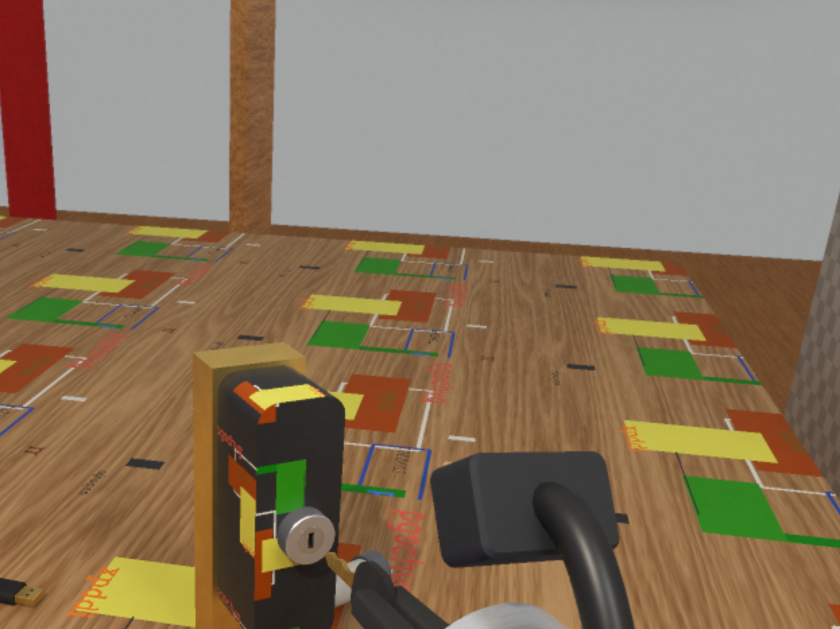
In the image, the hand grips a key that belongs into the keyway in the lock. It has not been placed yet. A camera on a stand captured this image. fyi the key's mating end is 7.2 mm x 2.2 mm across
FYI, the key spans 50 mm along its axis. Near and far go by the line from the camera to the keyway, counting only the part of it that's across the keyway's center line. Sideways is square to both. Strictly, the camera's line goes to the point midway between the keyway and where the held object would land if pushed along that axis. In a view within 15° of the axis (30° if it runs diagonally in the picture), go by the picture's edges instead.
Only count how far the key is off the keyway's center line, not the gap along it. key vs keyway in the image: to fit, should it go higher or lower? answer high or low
low
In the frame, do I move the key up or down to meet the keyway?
down
